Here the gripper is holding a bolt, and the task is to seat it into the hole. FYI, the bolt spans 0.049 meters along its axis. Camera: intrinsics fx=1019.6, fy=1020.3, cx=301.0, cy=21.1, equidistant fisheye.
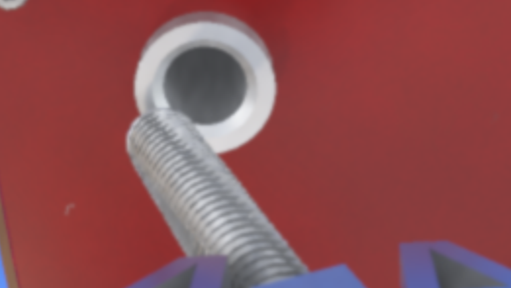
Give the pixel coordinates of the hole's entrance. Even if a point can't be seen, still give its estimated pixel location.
x=204, y=89
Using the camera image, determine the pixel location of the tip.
x=160, y=139
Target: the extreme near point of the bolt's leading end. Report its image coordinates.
x=162, y=106
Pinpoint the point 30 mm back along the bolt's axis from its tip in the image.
x=247, y=266
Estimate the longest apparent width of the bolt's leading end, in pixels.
69 px
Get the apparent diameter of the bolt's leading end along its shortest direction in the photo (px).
62 px
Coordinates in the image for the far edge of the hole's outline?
x=200, y=129
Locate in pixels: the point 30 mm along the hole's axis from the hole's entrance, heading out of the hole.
x=200, y=214
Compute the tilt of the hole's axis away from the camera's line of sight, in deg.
21 degrees
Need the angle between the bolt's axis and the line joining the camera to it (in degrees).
26 degrees
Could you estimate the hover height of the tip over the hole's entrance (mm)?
2.6 mm
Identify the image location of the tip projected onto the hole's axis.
x=204, y=98
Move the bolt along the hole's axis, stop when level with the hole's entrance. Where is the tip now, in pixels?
x=161, y=130
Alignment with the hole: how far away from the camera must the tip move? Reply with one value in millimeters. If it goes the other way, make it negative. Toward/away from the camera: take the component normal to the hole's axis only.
-5.4
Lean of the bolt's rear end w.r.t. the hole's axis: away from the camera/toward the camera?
toward
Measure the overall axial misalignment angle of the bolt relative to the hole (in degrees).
17 degrees
